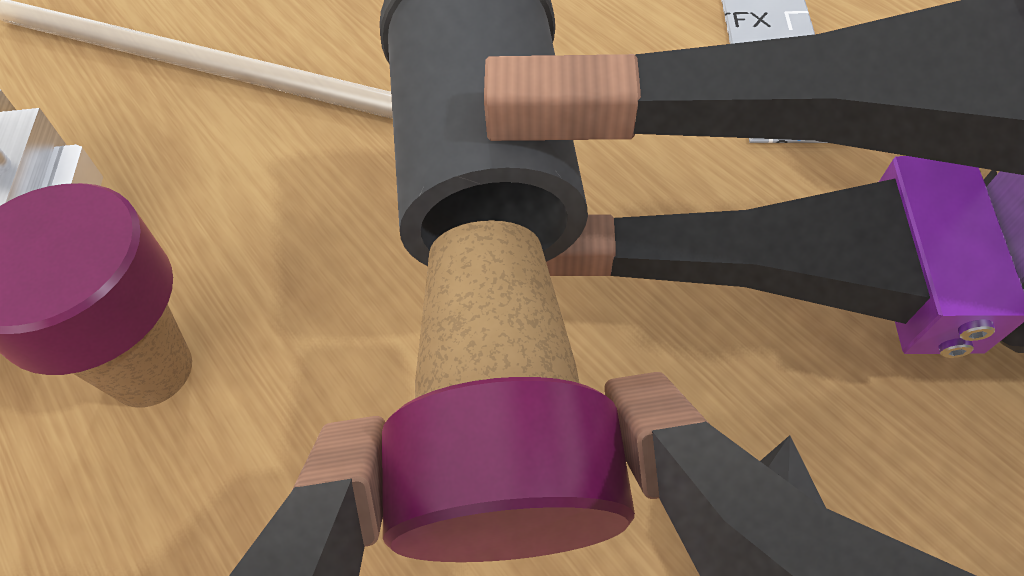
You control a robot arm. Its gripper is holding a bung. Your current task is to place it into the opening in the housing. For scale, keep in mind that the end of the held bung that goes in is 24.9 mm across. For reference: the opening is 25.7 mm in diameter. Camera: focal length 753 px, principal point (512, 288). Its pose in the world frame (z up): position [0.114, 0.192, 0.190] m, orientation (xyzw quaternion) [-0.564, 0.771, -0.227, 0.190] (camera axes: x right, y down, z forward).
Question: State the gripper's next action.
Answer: Move the bung 2 mm to the right and 1 mm away from the viewer. Then push it straight in.
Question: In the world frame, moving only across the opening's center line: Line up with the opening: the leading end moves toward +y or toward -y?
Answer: -y
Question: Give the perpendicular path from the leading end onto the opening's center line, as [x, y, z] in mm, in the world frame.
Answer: [-0.3, -2.1, -1.3]
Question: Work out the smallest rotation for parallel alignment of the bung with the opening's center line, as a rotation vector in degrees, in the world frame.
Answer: [0, 0, 2]
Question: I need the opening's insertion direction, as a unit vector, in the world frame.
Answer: [0.98, -0.17, 0.09]
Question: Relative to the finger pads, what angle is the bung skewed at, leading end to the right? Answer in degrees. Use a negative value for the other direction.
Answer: 3
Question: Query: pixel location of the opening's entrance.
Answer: (494, 227)
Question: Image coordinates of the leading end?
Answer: (485, 252)
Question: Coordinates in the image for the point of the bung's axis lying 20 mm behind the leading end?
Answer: (494, 360)
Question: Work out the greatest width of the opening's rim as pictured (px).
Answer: 148
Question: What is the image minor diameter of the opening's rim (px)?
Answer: 82
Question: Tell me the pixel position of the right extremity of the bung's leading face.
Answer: (540, 247)
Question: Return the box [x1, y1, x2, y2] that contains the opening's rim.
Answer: [420, 182, 567, 266]
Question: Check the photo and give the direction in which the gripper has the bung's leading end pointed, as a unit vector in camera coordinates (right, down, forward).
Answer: [-0.09, -0.87, 0.49]
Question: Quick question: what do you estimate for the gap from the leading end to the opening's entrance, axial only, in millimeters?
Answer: 6
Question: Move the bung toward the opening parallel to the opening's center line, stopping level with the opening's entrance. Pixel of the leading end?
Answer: (482, 225)
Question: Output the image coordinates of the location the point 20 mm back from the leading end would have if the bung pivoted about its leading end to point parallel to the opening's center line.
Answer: (499, 360)
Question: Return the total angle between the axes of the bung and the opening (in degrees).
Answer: 2
